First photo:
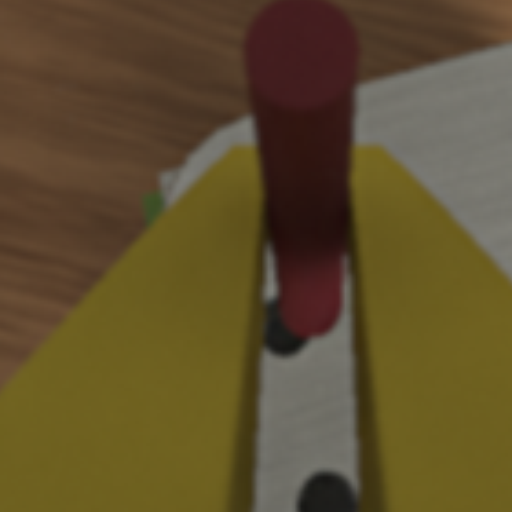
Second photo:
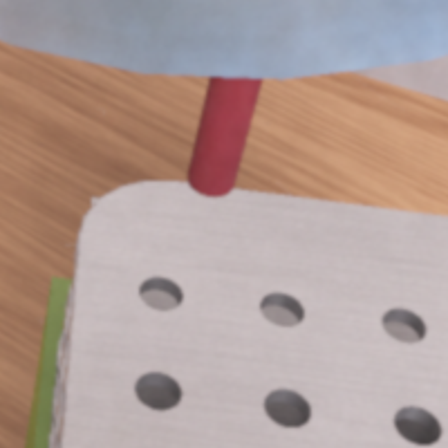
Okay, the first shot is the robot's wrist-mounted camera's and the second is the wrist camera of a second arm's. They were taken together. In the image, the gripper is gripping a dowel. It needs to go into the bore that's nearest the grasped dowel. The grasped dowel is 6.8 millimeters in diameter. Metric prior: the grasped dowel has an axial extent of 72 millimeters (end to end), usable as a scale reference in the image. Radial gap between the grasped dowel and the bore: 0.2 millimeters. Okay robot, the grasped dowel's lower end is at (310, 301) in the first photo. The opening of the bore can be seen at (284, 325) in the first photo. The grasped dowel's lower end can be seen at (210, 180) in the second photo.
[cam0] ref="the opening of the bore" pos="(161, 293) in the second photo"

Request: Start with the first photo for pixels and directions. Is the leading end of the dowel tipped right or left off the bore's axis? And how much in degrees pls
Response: 0.6° right
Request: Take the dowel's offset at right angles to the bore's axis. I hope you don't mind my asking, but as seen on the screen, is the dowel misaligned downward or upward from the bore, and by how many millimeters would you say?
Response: Downward, 2.8 mm
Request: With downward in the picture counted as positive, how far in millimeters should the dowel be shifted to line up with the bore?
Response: -2.8 mm
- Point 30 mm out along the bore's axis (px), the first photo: (280, 270)
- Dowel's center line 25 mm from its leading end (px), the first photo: (308, 244)
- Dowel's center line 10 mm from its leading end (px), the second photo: (223, 127)
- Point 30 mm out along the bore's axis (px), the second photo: (195, 156)
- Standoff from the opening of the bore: 29.0 mm
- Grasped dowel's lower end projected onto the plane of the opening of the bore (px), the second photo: (175, 312)
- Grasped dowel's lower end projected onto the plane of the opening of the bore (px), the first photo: (310, 350)
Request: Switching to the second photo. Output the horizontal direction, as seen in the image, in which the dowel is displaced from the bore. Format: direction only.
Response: right
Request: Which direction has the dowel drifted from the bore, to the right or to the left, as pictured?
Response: It has drifted to the right.
